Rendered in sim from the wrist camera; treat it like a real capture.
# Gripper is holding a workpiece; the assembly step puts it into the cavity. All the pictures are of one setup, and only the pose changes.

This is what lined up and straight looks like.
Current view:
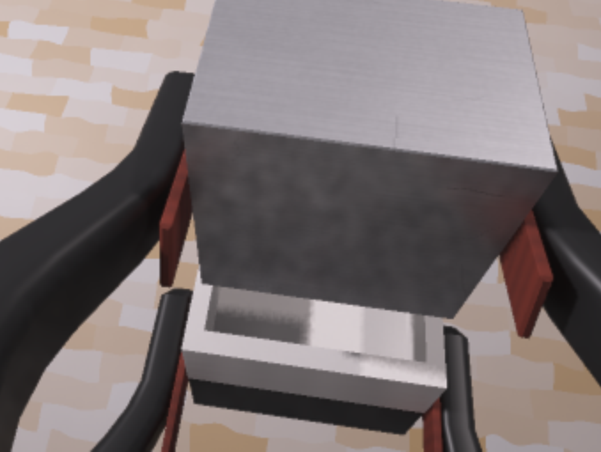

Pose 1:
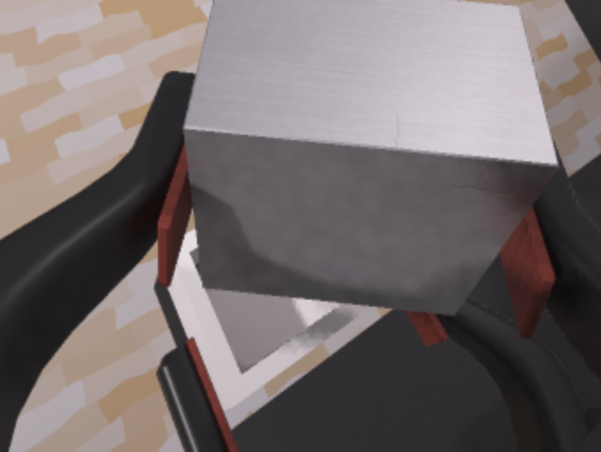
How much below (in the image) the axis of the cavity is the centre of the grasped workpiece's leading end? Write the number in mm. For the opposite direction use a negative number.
3
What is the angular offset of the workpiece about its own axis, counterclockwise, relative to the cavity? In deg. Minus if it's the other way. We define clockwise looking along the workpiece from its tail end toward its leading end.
-36
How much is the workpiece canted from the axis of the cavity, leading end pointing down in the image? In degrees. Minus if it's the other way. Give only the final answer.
7
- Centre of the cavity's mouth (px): (302, 255)
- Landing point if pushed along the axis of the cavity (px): (292, 267)
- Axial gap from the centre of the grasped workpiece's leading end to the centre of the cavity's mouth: 31 mm

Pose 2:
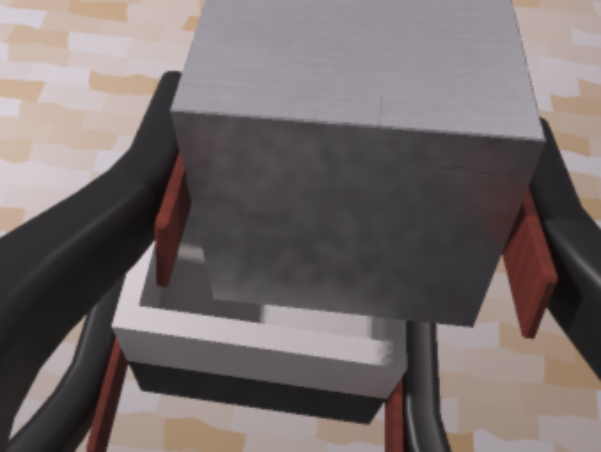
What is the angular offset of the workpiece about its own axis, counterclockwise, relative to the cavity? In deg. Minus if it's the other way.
0
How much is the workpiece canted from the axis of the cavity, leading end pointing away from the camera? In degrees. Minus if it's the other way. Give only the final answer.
-4
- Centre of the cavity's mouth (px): (270, 249)
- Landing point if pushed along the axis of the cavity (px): (339, 258)
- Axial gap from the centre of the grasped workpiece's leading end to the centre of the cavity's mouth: 8 mm

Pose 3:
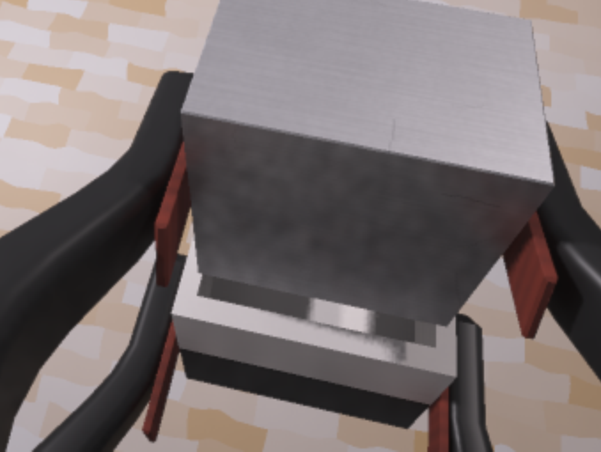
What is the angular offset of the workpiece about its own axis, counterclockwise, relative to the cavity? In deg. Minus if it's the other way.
0
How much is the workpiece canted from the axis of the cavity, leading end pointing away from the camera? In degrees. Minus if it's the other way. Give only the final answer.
0
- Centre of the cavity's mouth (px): (323, 250)
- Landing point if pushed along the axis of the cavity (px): (324, 250)
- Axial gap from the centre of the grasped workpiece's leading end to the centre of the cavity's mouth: 10 mm

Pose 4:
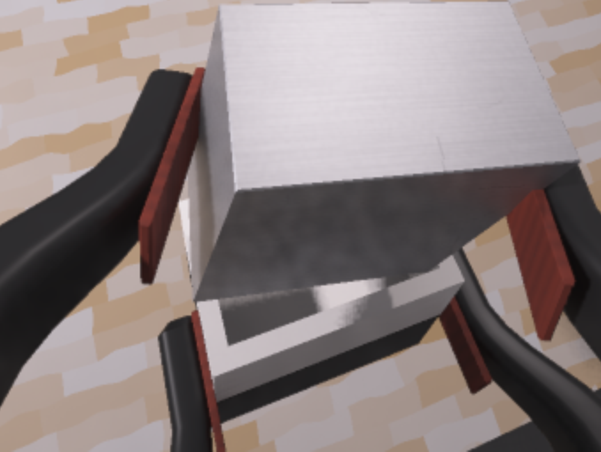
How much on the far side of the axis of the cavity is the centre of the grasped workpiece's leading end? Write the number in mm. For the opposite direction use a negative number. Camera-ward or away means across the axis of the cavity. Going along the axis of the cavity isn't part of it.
-2
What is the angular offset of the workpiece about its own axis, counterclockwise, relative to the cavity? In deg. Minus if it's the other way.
-9
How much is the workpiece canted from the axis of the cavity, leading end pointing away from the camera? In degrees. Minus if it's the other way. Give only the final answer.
2
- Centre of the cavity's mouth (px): (317, 240)
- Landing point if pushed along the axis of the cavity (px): (299, 245)
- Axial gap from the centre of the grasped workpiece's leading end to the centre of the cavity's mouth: 15 mm

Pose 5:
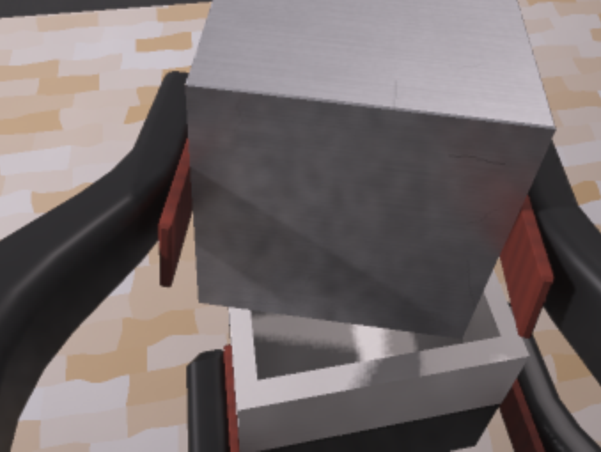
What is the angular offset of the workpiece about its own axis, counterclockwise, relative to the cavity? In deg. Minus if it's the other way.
-15
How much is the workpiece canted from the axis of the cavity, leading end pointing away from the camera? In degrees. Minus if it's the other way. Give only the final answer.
-1
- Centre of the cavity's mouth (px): (364, 283)
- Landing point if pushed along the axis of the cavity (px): (327, 282)
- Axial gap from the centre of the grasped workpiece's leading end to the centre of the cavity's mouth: 12 mm
